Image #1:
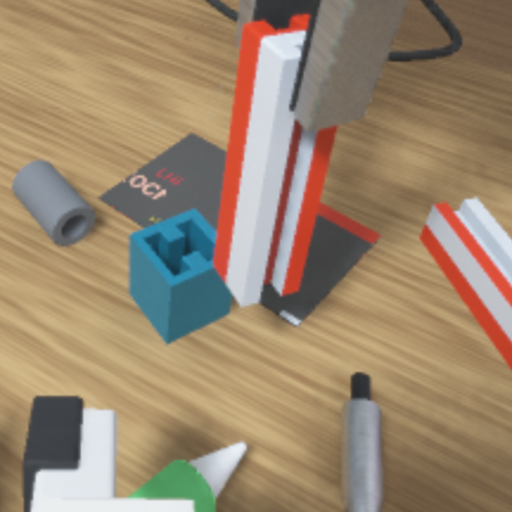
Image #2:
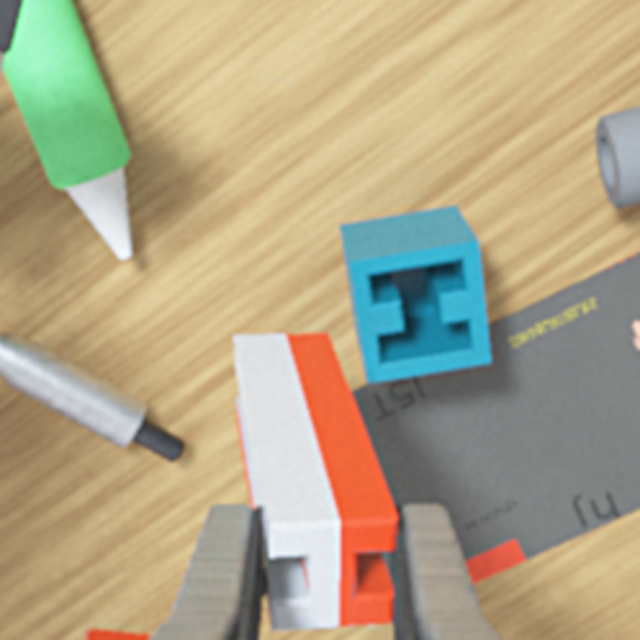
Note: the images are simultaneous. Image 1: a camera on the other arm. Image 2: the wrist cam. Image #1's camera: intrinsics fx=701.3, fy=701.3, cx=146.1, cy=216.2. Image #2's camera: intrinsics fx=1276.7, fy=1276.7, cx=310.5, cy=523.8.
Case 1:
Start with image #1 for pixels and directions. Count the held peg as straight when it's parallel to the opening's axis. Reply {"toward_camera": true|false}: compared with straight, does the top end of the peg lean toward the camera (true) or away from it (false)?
{"toward_camera": false}
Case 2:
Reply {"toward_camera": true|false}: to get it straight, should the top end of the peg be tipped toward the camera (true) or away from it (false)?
{"toward_camera": true}
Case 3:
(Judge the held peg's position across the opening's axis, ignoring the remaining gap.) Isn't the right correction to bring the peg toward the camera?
No
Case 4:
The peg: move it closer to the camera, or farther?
Farther
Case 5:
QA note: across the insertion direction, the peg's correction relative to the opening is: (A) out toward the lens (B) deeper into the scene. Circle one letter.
B
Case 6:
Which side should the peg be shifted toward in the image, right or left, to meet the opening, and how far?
Left, 20.4 mm
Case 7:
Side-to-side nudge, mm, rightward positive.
-20.4 mm
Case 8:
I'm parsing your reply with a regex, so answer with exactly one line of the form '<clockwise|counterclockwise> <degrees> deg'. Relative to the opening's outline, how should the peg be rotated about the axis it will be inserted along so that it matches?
counterclockwise 9.1 deg
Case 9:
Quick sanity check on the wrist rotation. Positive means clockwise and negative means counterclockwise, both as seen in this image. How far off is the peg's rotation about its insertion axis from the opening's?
9.1°
